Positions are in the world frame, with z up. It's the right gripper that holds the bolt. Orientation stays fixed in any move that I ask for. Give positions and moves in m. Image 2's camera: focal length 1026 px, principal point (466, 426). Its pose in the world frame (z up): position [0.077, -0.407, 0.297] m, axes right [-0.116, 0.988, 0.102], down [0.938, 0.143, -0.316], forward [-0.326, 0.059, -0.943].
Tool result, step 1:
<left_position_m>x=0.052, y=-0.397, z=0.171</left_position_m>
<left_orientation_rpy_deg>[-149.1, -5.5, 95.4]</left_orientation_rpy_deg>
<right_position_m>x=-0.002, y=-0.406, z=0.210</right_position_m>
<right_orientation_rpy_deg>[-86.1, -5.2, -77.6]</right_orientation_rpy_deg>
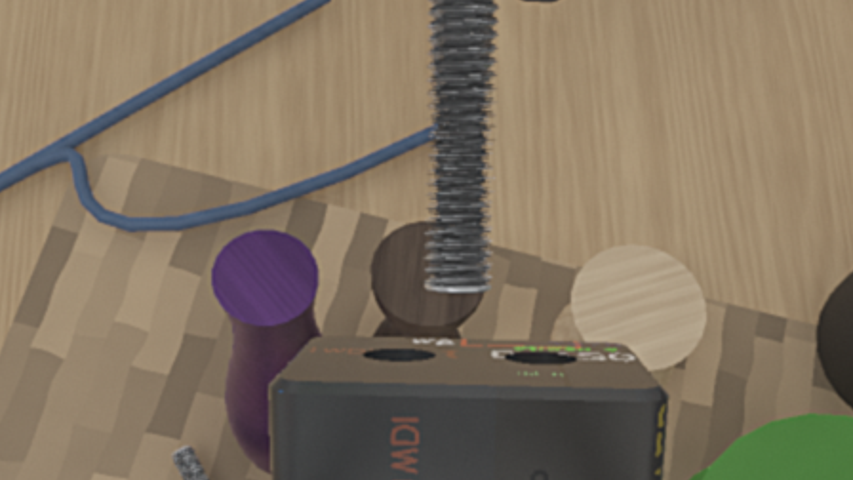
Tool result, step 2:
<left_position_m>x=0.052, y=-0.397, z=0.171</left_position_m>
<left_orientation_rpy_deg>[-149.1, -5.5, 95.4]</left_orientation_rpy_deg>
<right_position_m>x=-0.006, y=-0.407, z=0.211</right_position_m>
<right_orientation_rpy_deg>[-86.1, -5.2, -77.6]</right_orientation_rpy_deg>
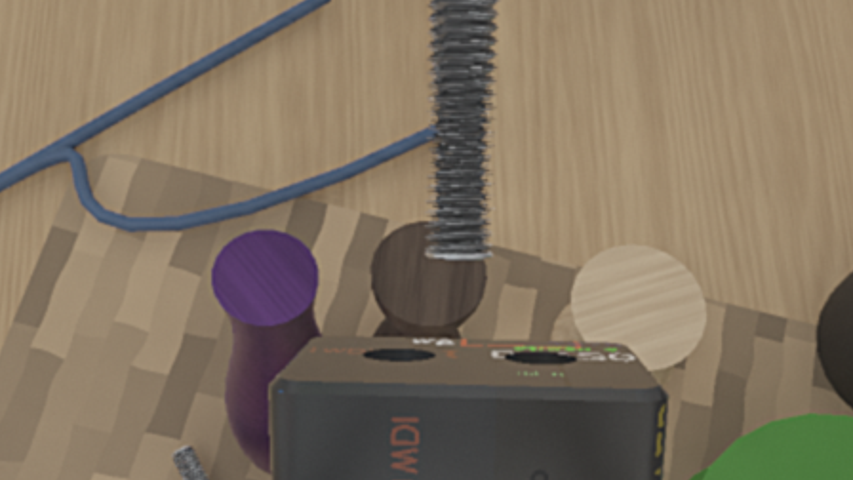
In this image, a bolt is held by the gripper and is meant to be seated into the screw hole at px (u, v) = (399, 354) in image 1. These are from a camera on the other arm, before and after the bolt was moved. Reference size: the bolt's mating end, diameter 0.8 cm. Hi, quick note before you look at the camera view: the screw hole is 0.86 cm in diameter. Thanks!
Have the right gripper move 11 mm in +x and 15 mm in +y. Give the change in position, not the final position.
x=0.011, y=0.015, z=0.000
